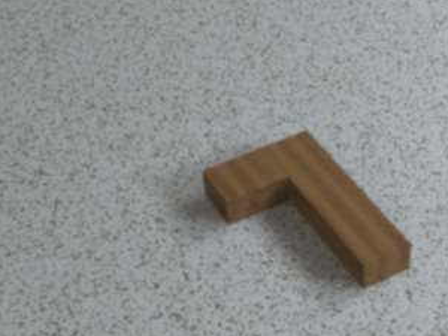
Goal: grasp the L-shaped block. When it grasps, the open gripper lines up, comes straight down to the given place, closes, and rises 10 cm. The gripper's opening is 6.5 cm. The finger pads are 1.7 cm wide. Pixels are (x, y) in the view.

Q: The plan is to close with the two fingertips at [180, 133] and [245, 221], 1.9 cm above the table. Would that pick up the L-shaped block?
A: No.
